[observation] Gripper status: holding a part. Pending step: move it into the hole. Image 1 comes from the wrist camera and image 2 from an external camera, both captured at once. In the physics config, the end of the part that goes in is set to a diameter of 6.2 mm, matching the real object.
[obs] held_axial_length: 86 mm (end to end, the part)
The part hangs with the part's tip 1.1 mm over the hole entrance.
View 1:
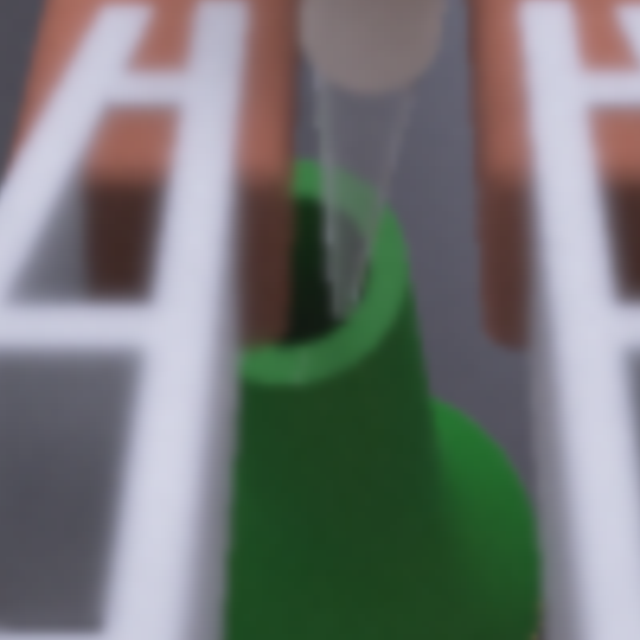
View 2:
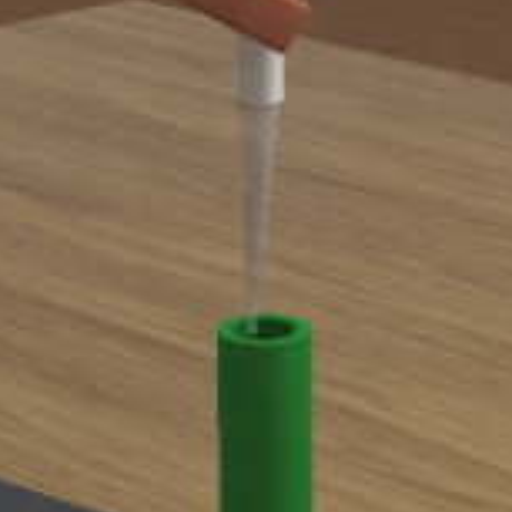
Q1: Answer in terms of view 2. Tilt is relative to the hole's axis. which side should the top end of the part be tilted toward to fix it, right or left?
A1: left
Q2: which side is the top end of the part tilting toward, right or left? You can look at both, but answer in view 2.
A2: right
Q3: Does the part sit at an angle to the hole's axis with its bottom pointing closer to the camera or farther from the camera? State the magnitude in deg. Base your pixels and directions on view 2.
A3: farther, 7°
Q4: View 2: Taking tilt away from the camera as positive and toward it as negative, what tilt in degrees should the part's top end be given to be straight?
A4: +7°
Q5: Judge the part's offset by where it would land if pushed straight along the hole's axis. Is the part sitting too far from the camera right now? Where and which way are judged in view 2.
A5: No
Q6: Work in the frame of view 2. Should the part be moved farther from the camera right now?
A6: Yes
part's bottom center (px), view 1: [343, 312]
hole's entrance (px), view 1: [289, 269]
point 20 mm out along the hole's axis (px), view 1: [255, 139]
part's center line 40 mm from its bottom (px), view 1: [370, 28]
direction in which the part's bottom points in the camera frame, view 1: [-0.05, 0.58, 0.81]
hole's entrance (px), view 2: [264, 329]
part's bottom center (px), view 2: [251, 332]
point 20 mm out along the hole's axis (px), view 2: [263, 210]
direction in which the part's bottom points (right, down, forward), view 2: [-0.02, 0.92, 0.38]
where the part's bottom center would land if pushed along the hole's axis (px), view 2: [251, 338]
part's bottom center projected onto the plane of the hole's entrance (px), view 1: [344, 318]
